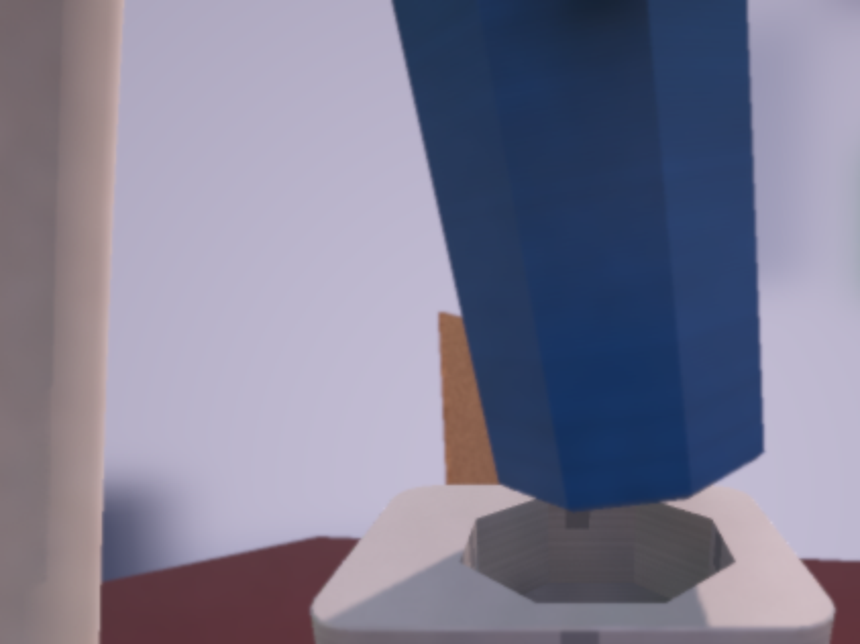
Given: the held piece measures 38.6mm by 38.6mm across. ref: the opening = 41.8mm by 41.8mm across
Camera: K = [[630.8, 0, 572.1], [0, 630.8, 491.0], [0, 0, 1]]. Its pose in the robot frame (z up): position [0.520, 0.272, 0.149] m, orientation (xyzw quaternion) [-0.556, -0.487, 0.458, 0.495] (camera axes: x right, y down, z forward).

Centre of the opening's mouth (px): [595, 538]
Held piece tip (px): [628, 456]
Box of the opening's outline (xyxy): [462, 494, 731, 603]
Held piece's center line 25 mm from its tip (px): [607, 292]
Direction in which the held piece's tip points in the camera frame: [0.16, 0.91, 0.40]
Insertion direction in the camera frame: [0.00, 0.94, 0.34]
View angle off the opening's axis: 66°
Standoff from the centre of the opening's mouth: 14 mm
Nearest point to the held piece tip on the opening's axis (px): [596, 456]
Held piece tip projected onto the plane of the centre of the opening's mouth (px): [626, 537]
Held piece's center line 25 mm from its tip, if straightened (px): [633, 289]
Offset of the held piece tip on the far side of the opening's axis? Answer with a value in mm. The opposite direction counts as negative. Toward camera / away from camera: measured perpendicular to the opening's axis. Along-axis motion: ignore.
+1
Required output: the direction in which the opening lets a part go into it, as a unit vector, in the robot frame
[-0.25, 0.00, -0.97]
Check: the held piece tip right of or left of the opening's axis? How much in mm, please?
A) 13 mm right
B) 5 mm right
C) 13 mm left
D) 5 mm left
B
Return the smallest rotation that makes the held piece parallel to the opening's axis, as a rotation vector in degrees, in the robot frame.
[-9, -3, 2]
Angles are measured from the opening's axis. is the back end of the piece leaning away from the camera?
no
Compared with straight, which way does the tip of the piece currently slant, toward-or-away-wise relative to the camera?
Away from the camera
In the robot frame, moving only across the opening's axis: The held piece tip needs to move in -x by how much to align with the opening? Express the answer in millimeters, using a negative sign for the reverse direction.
0
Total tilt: 10°
